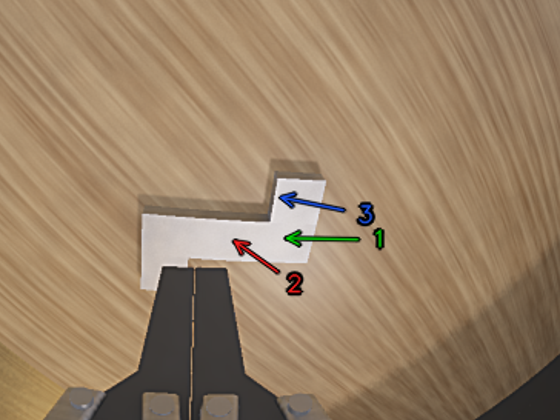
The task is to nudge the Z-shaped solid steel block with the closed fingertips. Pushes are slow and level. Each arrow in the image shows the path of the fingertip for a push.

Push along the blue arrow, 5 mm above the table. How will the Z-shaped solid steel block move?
It slides, and turns counterclockwise by about 15° (seen from above).
